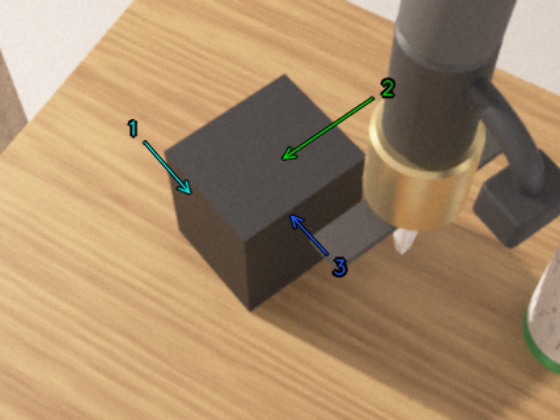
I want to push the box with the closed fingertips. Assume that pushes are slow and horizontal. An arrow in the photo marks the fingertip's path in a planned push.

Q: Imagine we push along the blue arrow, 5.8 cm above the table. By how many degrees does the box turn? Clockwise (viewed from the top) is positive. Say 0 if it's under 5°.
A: 0
